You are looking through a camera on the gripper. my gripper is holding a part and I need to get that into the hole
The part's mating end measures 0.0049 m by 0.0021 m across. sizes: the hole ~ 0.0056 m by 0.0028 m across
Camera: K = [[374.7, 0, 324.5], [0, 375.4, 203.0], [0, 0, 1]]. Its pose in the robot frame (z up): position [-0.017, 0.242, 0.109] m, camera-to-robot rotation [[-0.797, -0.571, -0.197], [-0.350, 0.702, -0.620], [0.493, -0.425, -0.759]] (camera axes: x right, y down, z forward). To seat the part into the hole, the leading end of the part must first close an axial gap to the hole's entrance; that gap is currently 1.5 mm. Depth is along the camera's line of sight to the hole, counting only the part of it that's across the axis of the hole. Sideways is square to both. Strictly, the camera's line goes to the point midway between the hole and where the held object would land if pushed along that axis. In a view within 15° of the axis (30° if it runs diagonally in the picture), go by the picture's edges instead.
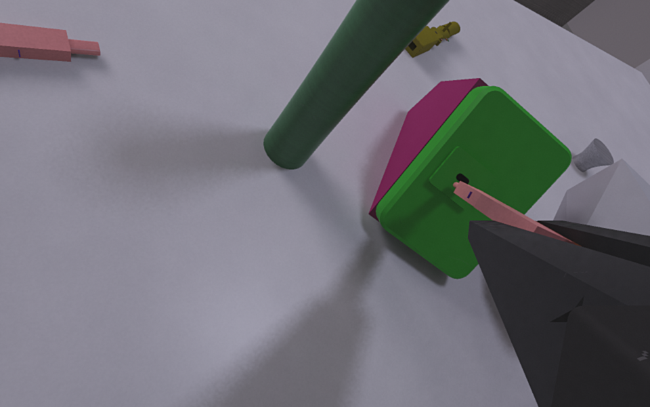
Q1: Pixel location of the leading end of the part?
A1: (459, 186)

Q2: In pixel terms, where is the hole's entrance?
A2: (462, 179)

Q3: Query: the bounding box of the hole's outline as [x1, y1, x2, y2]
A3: [456, 173, 469, 185]

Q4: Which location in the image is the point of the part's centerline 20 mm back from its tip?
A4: (481, 200)

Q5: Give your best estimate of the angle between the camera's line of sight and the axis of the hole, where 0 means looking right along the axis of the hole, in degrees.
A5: 25

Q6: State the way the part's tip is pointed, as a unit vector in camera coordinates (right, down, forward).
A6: [0.00, -0.26, 0.97]

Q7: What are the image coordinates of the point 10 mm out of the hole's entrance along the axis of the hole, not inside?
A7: (473, 185)

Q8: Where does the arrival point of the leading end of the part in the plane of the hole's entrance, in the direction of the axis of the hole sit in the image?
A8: (457, 185)

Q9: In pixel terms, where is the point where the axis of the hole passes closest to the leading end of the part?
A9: (464, 180)

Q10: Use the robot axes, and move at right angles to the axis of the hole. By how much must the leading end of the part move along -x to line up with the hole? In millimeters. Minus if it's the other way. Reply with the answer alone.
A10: 0

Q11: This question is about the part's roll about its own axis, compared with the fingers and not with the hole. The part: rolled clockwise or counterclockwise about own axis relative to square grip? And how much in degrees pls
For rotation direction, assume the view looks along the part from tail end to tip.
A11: 24° clockwise

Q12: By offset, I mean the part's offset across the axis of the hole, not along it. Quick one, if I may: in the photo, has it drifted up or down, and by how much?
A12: Down, 3 mm

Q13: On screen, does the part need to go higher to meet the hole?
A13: Yes

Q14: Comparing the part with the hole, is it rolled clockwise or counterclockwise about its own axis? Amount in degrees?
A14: 13° counterclockwise

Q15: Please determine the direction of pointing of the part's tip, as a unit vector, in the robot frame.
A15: [-0.04, -0.78, -0.62]

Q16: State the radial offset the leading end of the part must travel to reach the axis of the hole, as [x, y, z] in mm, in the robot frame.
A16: [0.1, -1.8, 2.2]

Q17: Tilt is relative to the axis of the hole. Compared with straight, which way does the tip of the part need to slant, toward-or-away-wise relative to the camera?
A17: Toward the camera

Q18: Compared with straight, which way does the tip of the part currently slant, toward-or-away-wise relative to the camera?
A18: Away from the camera

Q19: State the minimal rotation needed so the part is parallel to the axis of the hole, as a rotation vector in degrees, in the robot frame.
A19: [0, -2, 2]

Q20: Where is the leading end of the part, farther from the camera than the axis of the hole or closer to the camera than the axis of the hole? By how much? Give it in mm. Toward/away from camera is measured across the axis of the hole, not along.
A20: 0 mm

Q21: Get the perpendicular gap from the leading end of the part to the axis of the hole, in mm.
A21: 3
